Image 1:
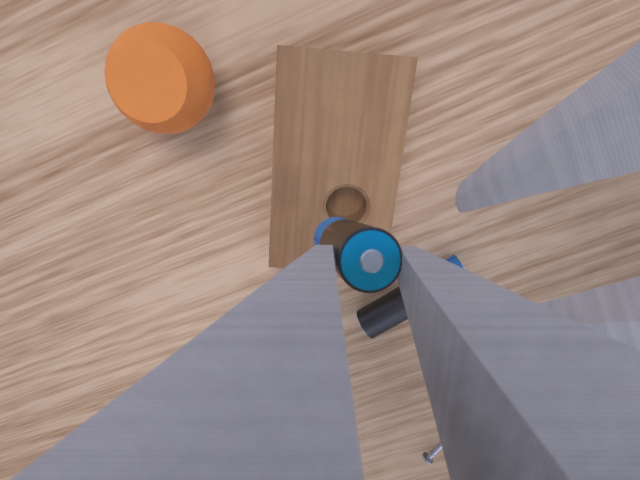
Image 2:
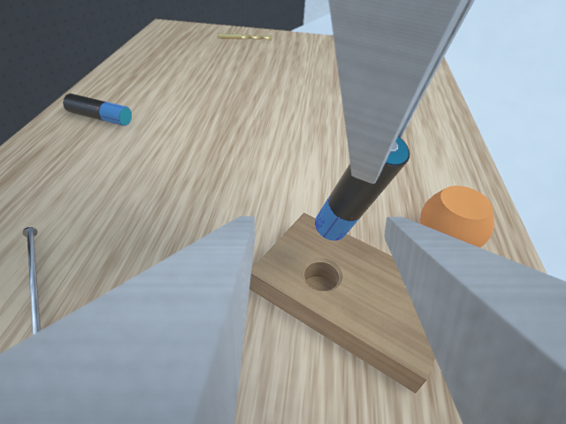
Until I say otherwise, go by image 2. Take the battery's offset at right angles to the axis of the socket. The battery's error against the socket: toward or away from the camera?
Away

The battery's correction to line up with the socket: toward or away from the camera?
Toward

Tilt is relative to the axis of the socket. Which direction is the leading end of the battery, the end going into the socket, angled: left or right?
left

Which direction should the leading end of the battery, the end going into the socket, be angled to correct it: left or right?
right

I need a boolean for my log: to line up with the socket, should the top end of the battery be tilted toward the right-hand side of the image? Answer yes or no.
no

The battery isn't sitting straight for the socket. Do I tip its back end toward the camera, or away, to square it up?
Away

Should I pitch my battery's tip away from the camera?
No.
